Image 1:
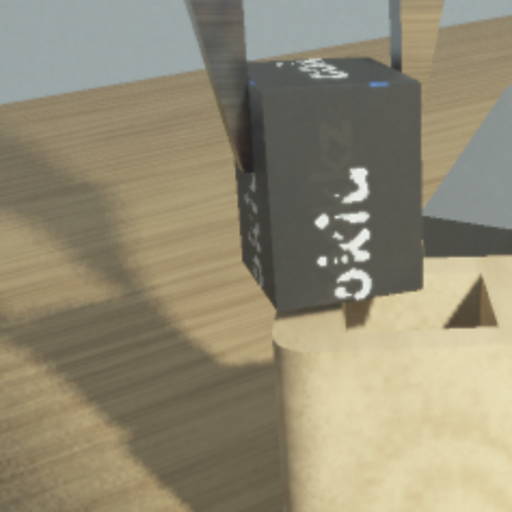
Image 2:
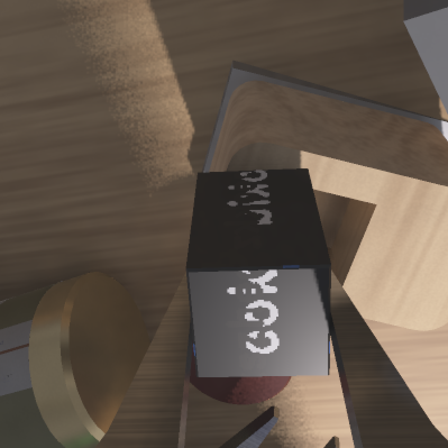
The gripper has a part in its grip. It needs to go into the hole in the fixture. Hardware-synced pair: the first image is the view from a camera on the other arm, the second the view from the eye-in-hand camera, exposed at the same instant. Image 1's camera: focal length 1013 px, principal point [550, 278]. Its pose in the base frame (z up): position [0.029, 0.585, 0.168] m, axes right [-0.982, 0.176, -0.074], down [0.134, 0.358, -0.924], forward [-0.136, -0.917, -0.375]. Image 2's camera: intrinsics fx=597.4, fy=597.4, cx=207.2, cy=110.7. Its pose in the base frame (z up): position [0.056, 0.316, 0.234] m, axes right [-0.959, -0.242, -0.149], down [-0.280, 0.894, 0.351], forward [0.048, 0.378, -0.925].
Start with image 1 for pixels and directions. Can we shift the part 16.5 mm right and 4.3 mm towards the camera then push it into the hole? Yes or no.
No. Turn the part 18° clockwise, as seen from its rear end. Then make that move, and slide it straight in.
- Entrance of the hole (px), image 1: [416, 300]
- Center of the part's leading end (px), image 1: [330, 277]
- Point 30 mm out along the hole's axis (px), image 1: [414, 150]
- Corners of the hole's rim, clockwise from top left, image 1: [343, 276], [481, 272], [498, 326], [341, 333]
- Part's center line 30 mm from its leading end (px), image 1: [323, 125]
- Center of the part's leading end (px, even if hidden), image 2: [254, 216]
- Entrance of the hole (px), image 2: [308, 236]
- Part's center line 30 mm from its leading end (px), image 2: [258, 292]
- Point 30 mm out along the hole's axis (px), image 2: [323, 312]
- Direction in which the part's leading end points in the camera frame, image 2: [0.04, -0.38, 0.92]
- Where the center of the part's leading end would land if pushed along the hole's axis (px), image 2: [254, 208]
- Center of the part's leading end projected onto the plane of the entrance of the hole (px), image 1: [331, 295]

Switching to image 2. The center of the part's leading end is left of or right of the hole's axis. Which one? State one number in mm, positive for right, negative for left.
-13.5

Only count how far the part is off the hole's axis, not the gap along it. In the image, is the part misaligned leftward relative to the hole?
Yes
